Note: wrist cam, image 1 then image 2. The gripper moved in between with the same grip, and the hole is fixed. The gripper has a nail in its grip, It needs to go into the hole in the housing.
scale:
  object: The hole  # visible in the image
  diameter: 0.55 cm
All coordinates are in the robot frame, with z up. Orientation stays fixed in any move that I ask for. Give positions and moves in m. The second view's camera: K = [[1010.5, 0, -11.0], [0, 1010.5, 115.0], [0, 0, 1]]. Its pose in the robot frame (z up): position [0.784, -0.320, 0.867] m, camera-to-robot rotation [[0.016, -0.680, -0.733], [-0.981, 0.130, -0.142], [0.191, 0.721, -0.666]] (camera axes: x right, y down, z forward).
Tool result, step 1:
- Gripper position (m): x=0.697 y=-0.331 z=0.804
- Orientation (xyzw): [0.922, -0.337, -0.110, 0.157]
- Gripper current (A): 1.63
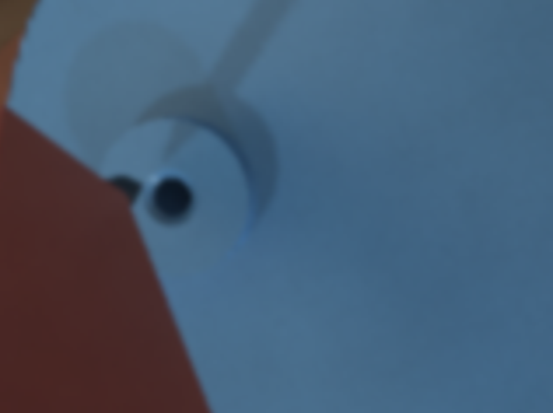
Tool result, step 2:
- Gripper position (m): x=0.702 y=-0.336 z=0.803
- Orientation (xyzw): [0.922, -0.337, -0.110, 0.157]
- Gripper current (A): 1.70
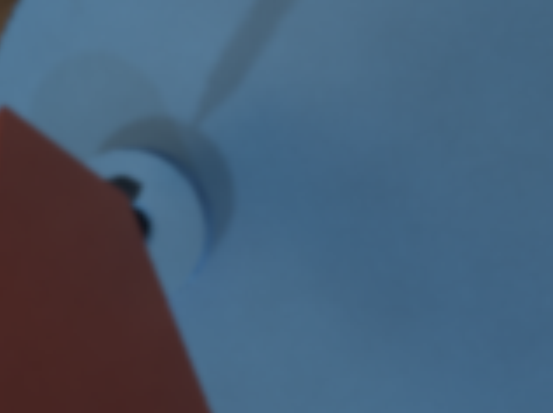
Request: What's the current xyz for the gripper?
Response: x=0.702 y=-0.336 z=0.803
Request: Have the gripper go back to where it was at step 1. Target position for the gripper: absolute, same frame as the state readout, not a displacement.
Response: x=0.697 y=-0.331 z=0.804
